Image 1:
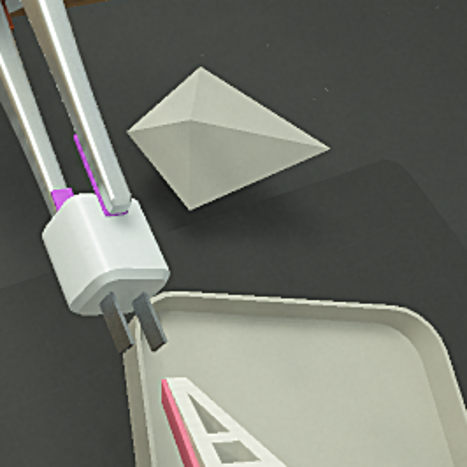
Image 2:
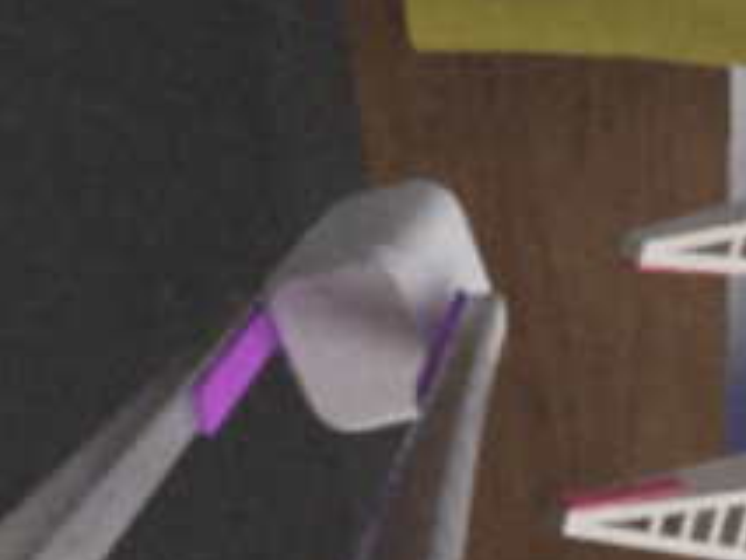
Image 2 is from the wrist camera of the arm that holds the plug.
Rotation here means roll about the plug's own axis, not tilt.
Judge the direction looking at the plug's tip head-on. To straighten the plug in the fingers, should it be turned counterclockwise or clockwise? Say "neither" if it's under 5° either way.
Counterclockwise

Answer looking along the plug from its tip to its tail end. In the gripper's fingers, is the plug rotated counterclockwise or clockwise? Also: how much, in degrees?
Clockwise, 16°

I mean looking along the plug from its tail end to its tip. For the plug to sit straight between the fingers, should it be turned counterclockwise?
No
